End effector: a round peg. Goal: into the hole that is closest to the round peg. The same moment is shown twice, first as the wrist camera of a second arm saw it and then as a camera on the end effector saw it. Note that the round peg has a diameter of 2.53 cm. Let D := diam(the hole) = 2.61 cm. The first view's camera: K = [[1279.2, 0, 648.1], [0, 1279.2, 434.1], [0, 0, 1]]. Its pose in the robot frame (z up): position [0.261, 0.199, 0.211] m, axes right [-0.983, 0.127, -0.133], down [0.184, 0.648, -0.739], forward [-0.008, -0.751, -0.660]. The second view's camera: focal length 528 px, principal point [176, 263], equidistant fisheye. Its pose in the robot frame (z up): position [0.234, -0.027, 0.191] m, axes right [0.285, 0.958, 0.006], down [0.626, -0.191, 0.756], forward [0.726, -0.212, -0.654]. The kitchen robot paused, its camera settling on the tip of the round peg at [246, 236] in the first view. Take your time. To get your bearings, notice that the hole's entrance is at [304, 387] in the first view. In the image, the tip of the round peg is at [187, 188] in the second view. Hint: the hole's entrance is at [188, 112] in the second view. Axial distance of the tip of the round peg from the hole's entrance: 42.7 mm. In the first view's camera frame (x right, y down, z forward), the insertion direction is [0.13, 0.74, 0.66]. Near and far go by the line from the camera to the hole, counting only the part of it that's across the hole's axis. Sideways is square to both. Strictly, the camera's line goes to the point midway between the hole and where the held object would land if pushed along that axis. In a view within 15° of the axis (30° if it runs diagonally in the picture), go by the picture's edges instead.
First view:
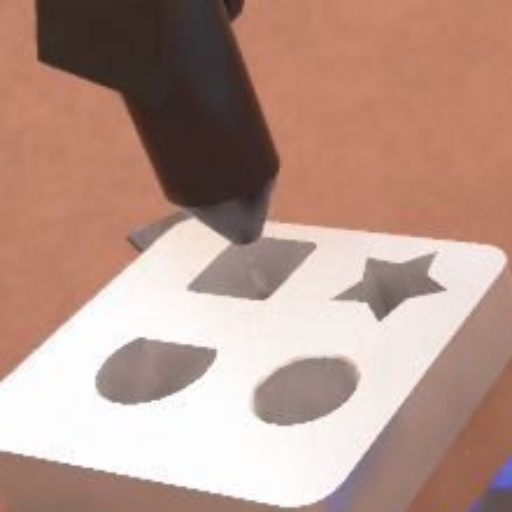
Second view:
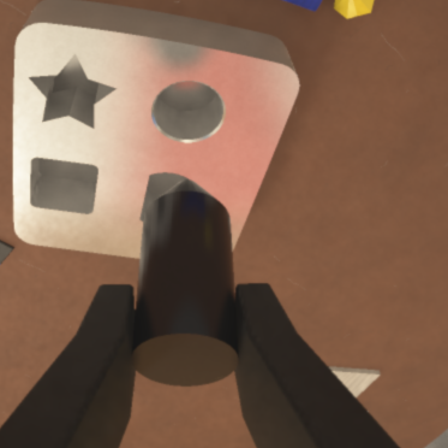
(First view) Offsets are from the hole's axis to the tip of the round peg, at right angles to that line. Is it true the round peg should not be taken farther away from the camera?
Yes

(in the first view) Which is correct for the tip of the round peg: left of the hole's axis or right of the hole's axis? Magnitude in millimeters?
right, 0.7 mm
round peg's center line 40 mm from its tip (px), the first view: [178, 67]
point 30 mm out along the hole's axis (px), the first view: [263, 287]
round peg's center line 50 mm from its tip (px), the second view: [185, 324]
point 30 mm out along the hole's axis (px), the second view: [190, 162]
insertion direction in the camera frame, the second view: [-0.01, -0.76, 0.65]
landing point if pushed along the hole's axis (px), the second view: [184, 112]
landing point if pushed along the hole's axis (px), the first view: [306, 384]
